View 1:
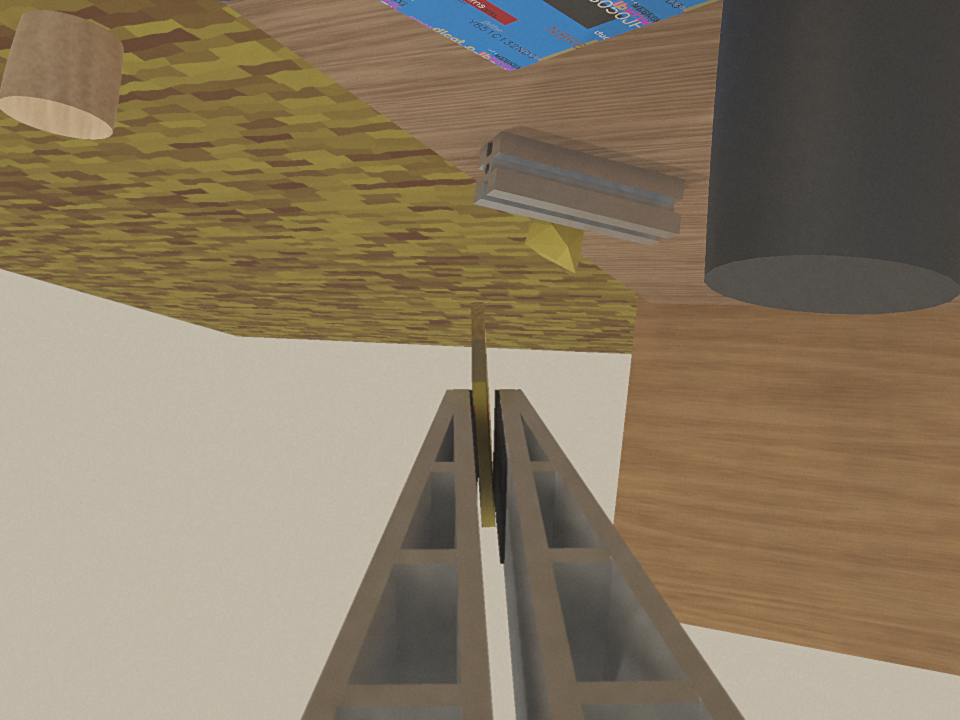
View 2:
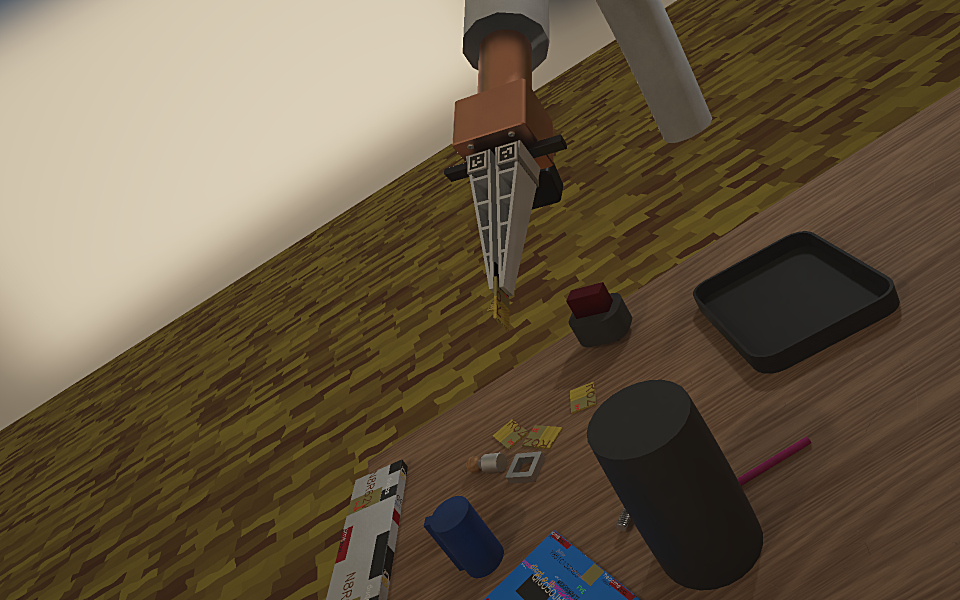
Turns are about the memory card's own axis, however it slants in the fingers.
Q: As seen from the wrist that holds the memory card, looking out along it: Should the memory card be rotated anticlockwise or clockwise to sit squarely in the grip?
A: Clockwise
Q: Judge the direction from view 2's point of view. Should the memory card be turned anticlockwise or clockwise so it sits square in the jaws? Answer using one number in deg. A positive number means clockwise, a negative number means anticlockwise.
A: -4
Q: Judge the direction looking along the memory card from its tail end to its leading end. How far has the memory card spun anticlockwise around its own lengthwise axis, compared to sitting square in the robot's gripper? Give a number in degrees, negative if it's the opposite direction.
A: 4
